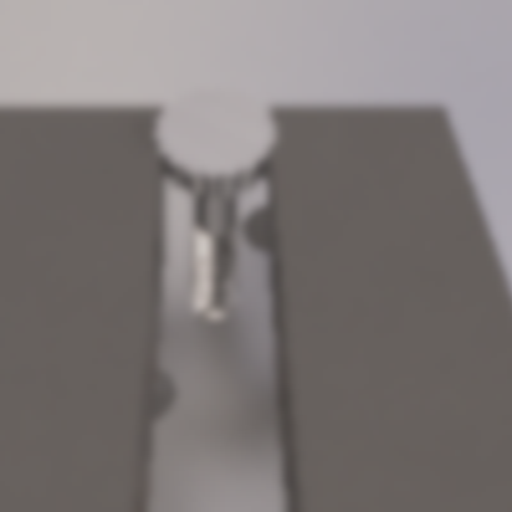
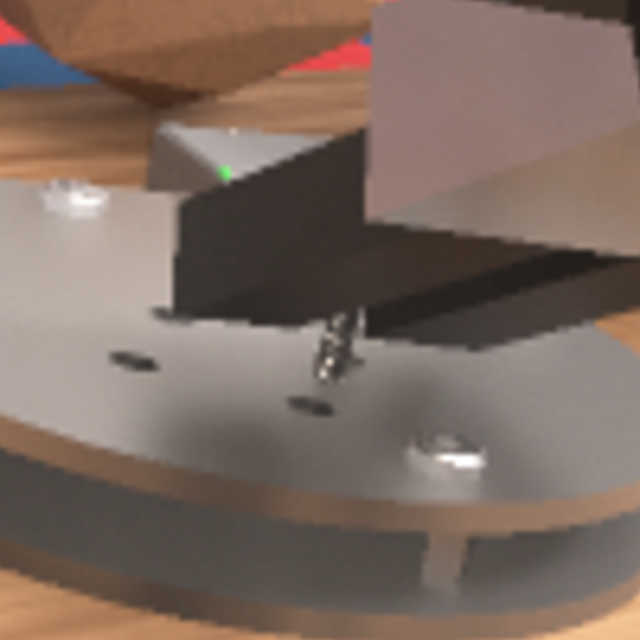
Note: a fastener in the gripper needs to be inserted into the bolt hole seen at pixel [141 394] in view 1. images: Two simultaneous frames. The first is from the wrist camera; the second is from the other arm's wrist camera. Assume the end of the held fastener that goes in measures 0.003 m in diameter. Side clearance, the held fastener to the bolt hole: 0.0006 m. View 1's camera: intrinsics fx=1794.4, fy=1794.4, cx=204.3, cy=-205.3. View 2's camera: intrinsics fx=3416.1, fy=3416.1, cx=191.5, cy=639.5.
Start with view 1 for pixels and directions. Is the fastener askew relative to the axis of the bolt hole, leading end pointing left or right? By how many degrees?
3° left

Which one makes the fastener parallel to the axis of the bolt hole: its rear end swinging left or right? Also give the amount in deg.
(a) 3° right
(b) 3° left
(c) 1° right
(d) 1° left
b

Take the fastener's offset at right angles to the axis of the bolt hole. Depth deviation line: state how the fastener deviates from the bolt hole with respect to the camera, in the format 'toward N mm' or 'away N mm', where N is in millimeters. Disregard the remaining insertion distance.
away 6.1 mm

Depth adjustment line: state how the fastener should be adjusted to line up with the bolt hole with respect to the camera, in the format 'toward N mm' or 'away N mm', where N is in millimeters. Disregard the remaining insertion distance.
toward 6.1 mm

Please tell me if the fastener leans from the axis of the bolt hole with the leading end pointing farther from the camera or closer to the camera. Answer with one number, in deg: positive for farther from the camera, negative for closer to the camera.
-2

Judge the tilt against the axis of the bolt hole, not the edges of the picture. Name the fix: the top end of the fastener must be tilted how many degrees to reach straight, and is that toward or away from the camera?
2 degrees toward the camera

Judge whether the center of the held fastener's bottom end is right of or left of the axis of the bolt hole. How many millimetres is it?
5.3 mm right

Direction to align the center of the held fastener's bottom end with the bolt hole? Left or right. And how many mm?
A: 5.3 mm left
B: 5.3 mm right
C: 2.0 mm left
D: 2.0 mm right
A
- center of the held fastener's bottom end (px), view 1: [215, 300]
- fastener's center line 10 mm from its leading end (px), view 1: [215, 195]
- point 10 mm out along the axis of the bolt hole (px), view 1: [128, 296]
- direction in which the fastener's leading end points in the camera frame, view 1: [0.00, 0.81, 0.58]
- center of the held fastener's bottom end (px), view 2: [328, 377]
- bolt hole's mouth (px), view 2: [310, 406]
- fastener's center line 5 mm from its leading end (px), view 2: [342, 321]
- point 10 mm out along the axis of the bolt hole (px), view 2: [335, 290]
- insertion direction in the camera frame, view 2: [-0.19, 0.91, 0.38]
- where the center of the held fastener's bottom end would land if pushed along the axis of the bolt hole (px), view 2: [328, 380]
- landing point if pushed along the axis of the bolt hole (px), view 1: [215, 302]

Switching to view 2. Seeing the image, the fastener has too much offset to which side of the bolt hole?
The right

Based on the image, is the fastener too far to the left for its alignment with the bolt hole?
No
